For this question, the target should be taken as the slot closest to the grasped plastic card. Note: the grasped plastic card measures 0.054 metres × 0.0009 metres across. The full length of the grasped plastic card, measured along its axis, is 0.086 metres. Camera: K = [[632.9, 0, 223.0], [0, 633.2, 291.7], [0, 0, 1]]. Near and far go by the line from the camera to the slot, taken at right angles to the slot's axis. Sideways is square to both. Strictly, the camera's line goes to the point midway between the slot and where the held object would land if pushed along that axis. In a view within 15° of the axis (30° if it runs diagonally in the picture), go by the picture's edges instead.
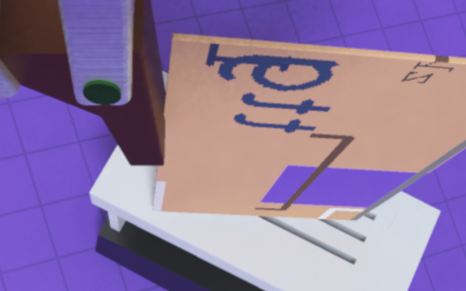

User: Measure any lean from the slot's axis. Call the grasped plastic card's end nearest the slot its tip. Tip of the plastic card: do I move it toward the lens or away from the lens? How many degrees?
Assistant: Toward the lens, 5°

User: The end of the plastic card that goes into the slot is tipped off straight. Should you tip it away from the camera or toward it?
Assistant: toward

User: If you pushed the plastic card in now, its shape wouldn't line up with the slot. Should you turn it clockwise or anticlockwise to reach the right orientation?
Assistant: Turn it clockwise.

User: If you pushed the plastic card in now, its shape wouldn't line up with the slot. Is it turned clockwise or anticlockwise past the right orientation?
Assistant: It's turned anticlockwise past it.

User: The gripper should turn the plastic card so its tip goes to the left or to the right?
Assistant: So the tip goes to the right.

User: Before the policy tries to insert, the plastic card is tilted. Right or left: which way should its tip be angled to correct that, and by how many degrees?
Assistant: Right, 4 degrees

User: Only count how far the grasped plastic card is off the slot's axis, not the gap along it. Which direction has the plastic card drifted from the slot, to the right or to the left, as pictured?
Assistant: It has drifted to the left.

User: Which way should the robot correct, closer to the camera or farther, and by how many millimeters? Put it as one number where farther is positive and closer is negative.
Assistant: +1.6 mm

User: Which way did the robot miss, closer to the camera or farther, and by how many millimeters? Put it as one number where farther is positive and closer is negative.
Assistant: -1.6 mm

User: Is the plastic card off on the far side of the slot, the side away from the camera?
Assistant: No
